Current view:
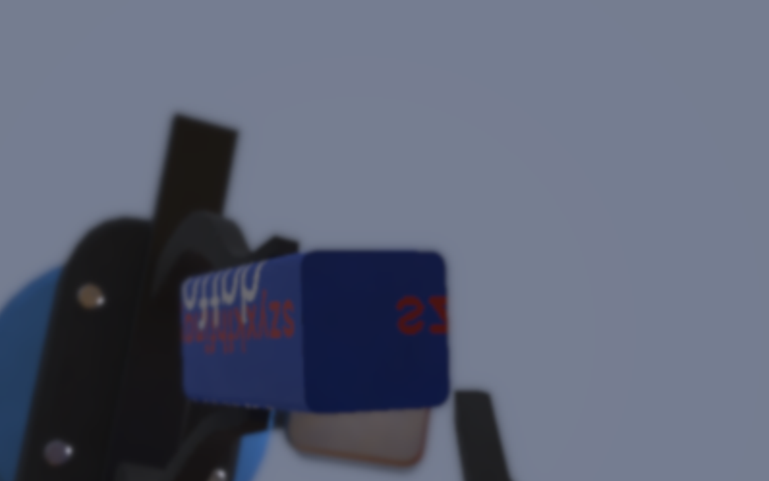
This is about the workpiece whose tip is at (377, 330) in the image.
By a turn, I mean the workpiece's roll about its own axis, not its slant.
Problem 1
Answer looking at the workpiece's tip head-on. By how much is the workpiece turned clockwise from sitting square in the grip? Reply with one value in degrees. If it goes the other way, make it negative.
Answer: -14
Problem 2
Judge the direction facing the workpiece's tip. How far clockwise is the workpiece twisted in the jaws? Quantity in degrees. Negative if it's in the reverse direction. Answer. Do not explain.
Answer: -14
